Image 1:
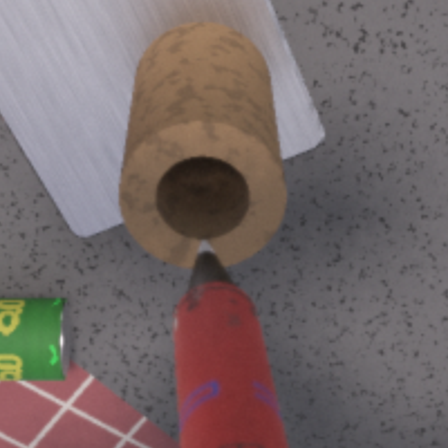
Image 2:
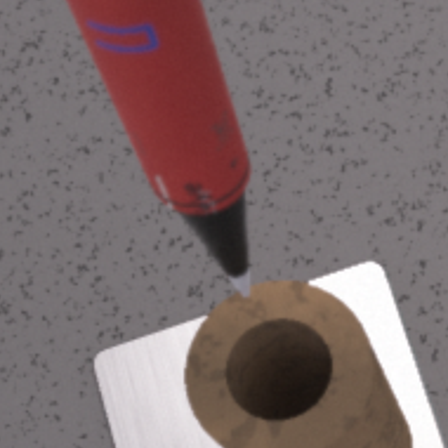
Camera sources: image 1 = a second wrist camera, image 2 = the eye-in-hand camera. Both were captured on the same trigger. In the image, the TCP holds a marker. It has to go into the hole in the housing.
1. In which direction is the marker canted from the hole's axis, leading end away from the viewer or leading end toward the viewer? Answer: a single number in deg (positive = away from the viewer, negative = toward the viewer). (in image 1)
+8.2
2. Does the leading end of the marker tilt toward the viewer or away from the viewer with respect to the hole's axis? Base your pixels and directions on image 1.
Away
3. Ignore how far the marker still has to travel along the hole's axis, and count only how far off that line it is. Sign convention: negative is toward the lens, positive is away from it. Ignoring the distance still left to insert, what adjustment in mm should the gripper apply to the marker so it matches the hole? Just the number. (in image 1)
3.8
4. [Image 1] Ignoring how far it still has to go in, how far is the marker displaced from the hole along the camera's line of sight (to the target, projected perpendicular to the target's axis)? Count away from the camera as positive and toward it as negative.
-3.8 mm
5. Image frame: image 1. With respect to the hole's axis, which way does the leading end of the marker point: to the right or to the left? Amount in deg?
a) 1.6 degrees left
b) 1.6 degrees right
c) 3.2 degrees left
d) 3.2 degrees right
c
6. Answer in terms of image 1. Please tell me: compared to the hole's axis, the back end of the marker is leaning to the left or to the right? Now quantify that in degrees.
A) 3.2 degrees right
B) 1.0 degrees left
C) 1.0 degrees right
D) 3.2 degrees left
A
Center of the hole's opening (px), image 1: (202, 198)
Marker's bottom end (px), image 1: (204, 243)
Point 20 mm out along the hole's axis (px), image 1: (202, 256)
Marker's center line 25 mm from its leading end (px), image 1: (214, 312)
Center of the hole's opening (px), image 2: (278, 369)
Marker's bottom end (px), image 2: (246, 293)
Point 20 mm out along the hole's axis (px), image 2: (244, 323)
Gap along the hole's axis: 22.2 mm
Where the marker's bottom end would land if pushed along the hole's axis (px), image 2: (283, 347)
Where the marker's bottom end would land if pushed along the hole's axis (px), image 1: (204, 180)
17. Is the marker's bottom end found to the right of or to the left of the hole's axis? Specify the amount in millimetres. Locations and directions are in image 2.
0.6 mm right
